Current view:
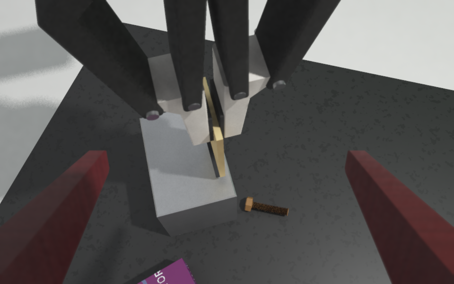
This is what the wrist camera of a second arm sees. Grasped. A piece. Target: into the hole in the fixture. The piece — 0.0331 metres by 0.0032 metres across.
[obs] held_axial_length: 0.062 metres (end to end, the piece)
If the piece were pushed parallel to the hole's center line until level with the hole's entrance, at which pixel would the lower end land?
(216, 158)
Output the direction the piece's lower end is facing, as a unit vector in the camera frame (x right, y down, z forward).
[0.01, 0.35, 0.93]
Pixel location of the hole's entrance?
(212, 153)
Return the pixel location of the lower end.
(215, 151)
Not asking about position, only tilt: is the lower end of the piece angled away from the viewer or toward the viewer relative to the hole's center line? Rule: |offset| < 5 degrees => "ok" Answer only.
Away
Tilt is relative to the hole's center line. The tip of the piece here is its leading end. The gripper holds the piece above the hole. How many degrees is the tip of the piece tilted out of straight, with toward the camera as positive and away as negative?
-7°
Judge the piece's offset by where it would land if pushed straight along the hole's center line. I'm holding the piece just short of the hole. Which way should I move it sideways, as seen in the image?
Left.
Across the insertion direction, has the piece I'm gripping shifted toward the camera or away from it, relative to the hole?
It has shifted toward the camera.
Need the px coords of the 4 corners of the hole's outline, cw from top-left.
(203, 132), (209, 131), (222, 176), (216, 177)
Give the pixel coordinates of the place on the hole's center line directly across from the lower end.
(211, 147)
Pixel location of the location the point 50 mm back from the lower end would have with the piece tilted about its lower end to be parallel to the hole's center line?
(210, 107)
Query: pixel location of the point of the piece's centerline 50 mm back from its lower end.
(211, 118)
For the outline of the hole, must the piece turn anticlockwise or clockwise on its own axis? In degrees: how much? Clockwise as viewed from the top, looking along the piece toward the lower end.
0 degrees
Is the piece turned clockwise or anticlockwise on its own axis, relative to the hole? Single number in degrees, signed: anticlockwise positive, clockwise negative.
0
